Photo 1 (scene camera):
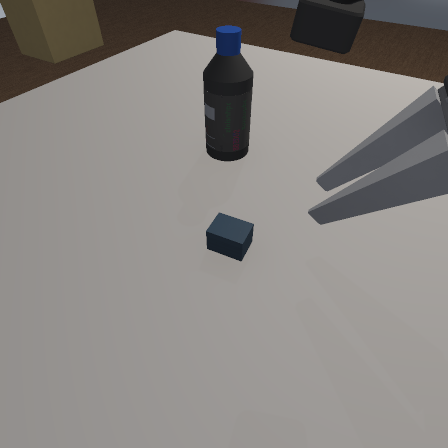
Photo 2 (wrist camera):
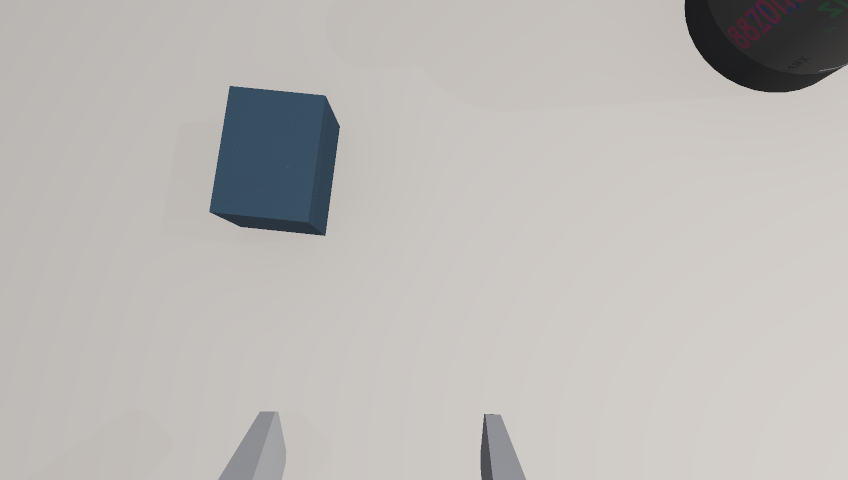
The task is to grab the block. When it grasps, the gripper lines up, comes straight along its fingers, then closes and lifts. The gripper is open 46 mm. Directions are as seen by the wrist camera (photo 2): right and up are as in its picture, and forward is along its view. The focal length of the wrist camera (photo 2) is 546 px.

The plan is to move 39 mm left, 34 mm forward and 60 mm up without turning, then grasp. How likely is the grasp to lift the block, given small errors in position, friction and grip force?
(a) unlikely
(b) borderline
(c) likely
c

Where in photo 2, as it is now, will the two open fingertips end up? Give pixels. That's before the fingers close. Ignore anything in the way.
(179, 187) and (336, 188)

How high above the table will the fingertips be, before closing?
28 mm
